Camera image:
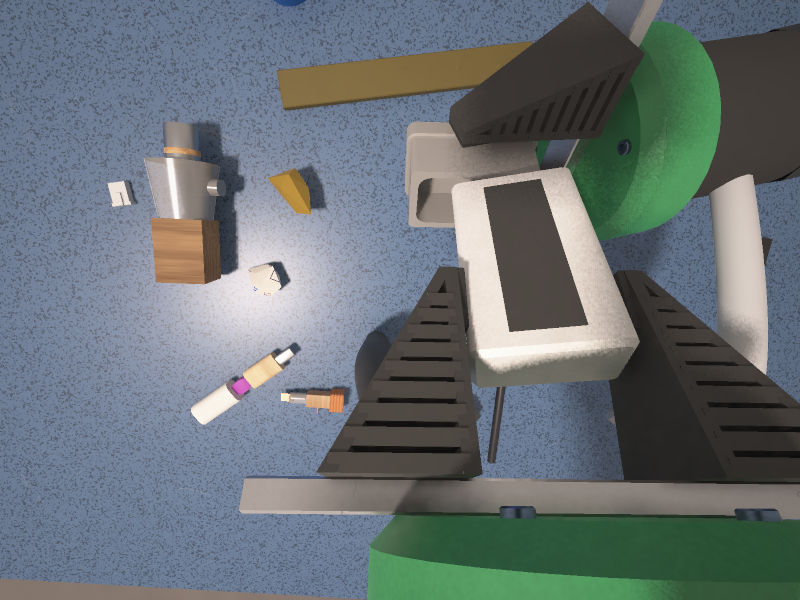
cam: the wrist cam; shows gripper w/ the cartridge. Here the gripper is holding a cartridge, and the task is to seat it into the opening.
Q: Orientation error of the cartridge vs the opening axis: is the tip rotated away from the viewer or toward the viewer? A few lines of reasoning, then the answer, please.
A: If it were straight, the cartridge would be seen about 47° from end-on
It's seen about 41° from end-on
Its tail end leans 47 - 41 = 6° toward the viewer, so its tip points away from the viewer
Answer: Away
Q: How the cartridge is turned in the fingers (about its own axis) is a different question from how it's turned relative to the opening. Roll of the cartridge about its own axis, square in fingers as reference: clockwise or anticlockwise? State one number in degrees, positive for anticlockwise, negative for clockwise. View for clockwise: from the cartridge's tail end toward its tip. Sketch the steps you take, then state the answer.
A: Across its tip, its midline runs from (457, 204) to (561, 189)
Square in the fingers, that would run from (457, 196) to (558, 198)
So it's rolled about 13° anticlockwise
Answer: +13
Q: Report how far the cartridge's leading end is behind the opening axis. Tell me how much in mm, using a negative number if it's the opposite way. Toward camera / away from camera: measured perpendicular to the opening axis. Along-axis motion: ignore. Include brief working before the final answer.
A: Tip at (508, 197), opening at (470, 202)
Gap along the axis ≈ 9.2 mm
Pushed straight in, it lands at (504, 176)
Its miss has a component of 18.5 px toward the viewer
Scale that way ≈ 2.13 px/mm
Offset = 18.5 / 2.13 = 8.7 mm
Answer: -8.7
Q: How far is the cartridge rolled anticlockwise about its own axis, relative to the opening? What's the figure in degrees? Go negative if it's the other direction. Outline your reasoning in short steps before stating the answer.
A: Across its tip, its midline runs from (457, 204) to (561, 189)
Matched to the opening, that would run from (457, 195) to (558, 198)
So it's rolled about 13° anticlockwise
Answer: +13
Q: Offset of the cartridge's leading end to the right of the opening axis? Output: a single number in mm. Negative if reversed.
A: +12.3
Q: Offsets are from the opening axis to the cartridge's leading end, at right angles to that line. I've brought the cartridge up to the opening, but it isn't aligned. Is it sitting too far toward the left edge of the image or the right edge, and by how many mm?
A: The right edge, 12.3 mm
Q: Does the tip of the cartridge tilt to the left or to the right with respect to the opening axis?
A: Left
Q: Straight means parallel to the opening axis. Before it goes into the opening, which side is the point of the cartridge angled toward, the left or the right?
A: It's angled toward the left.
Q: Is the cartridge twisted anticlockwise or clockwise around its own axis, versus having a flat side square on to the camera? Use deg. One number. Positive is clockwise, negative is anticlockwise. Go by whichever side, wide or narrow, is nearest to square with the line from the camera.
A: +11
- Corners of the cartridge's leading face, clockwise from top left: (455, 184), (564, 167), (557, 209), (459, 222)
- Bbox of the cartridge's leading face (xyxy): [455, 167, 564, 222]
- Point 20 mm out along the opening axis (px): (475, 247)
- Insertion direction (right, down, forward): [0.01, -0.87, 0.50]
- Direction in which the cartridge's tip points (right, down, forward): [0.01, -0.81, 0.59]
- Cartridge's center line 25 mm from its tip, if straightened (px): (519, 262)
